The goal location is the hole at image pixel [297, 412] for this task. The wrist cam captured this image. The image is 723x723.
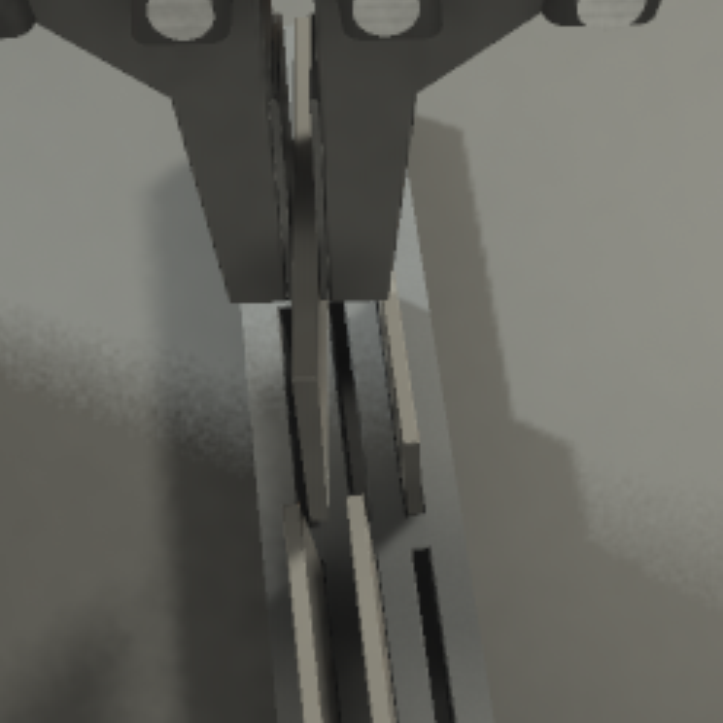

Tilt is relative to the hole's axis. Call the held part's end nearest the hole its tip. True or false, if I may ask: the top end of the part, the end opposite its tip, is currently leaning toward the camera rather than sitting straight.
True
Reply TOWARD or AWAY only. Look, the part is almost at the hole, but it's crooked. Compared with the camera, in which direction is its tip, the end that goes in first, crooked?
AWAY
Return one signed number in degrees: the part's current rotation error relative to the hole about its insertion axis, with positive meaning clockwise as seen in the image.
6
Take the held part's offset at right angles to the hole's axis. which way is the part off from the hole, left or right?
right
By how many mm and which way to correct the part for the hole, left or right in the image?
4.0 mm left
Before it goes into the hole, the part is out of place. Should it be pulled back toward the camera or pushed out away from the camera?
Pushed out
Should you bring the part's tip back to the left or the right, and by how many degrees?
The right, 3°
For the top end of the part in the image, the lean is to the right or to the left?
right
